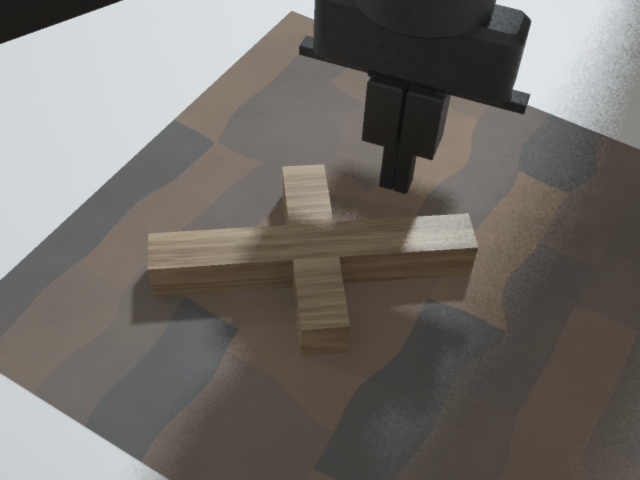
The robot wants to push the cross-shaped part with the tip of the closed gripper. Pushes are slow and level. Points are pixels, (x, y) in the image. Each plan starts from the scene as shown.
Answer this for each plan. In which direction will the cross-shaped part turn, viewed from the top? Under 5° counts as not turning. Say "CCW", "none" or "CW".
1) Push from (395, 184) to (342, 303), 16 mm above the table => CW
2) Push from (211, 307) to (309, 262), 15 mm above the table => none
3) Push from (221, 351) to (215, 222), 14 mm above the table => CW
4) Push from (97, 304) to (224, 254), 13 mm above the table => CW
